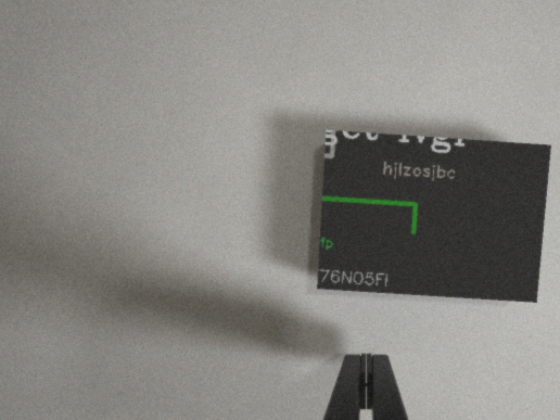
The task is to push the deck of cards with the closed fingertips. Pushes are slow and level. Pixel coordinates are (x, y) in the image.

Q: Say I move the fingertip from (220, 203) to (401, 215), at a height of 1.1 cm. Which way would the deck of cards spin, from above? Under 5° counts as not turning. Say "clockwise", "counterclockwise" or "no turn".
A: no turn
